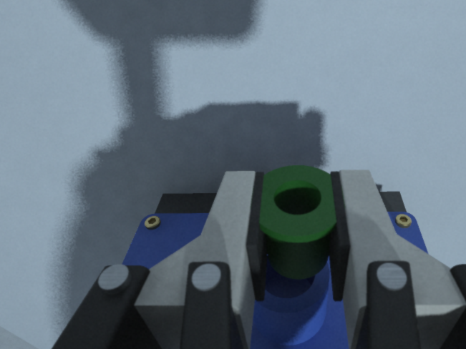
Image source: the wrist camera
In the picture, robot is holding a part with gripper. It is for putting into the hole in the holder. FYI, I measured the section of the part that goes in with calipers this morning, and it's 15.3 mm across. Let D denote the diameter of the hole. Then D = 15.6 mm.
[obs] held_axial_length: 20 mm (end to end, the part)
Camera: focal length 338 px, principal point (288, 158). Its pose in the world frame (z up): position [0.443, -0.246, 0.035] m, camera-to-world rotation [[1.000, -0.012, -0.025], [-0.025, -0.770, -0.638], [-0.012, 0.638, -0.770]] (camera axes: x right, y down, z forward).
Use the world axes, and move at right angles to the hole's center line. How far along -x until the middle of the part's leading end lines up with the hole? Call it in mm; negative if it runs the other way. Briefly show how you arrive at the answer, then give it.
Move right ≈ -3.0 mm, along [1.00, 0.00, -0.03]
Move to the far side ≈ 1.6 mm, along [-0.03, 0.00, -1.00]
x: -3.0 × 1.0 + 1.6 × -0.03 = -3.0 mm
Answer: 3.0
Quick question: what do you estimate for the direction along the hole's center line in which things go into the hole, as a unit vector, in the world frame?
[0.00, -1.00, 0.00]
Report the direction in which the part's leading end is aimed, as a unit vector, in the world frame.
[0.00, -1.00, 0.00]
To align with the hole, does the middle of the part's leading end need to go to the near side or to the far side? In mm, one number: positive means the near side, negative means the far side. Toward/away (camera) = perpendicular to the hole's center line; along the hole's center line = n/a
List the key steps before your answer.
Leading end at (298, 251), hole at (287, 271)
Gap along the axis ≈ 11.4 mm
Pushed straight in, it lands at (298, 276)
Its miss has a component of 5.4 px to the near side
Scale that way ≈ 3.29 px/mm
Offset = 5.4 / 3.29 = 1.6 mm
Answer: -1.6
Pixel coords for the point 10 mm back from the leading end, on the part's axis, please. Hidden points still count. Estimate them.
(297, 225)
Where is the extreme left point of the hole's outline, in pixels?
(258, 272)
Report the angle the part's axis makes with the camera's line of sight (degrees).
35°
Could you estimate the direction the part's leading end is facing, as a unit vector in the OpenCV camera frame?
[0.03, 0.77, 0.64]
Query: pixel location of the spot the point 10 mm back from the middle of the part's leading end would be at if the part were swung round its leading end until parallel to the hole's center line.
(297, 225)
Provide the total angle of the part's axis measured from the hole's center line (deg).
0°
